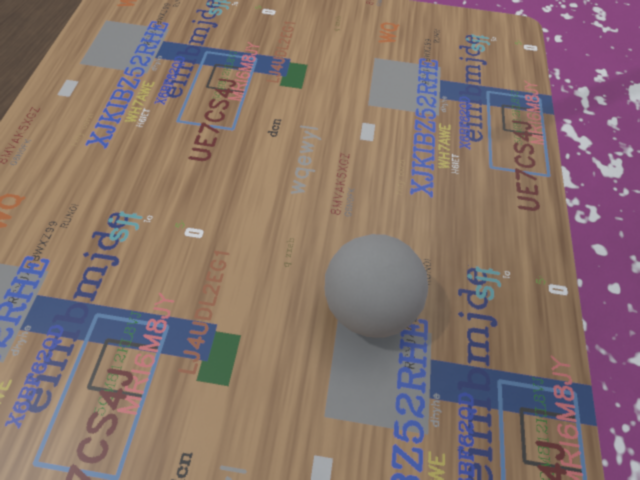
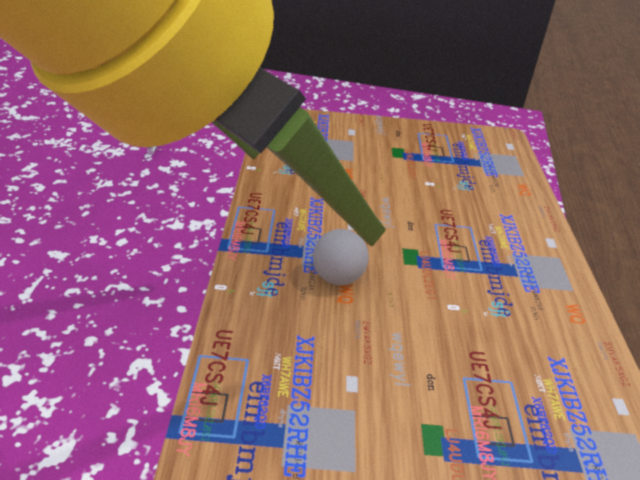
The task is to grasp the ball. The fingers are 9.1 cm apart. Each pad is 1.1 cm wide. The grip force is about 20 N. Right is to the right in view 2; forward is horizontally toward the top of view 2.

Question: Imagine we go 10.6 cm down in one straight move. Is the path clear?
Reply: No.
